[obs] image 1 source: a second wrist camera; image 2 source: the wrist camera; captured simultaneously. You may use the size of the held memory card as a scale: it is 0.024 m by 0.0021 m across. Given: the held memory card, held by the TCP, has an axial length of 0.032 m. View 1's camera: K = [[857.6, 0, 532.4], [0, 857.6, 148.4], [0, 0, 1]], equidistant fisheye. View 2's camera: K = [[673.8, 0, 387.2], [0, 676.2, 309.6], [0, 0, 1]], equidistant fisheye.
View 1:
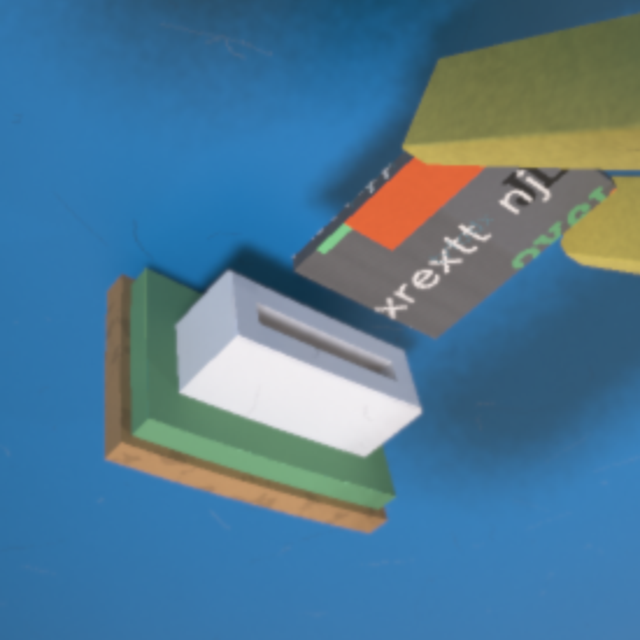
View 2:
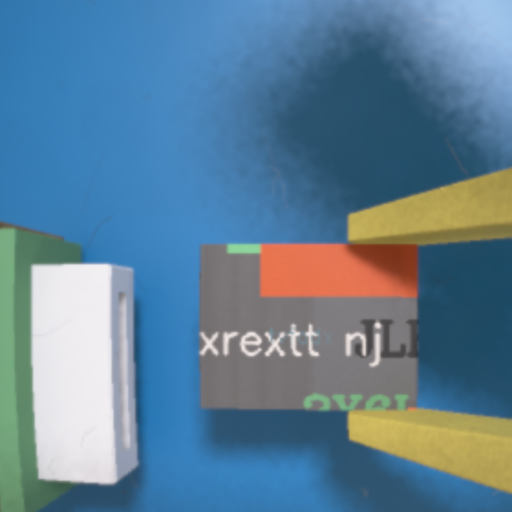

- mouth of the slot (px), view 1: [329, 344]
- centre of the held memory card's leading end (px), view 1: [367, 302]
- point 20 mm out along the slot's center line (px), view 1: [424, 259]
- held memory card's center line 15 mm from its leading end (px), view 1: [450, 228]
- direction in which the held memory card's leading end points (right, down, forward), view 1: [-0.73, 0.64, 0.24]
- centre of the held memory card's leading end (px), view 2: [200, 326]
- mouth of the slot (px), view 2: [123, 372]
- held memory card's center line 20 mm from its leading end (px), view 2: [335, 326]
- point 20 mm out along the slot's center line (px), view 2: [242, 373]
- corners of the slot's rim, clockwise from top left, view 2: [118, 292], [126, 292], [130, 447], [122, 452]
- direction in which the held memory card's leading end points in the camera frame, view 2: [-1.00, 0.00, -0.04]
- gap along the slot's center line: 15 mm
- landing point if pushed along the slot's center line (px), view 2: [107, 325]
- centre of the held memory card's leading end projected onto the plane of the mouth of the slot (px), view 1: [294, 367]

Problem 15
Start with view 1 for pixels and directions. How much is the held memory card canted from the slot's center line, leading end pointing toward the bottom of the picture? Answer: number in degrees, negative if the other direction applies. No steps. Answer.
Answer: -0.9

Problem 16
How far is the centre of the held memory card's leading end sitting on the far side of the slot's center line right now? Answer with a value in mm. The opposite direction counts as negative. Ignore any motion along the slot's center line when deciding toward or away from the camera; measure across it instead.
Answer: -11

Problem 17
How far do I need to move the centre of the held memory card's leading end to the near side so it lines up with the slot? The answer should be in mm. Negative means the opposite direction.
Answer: -11
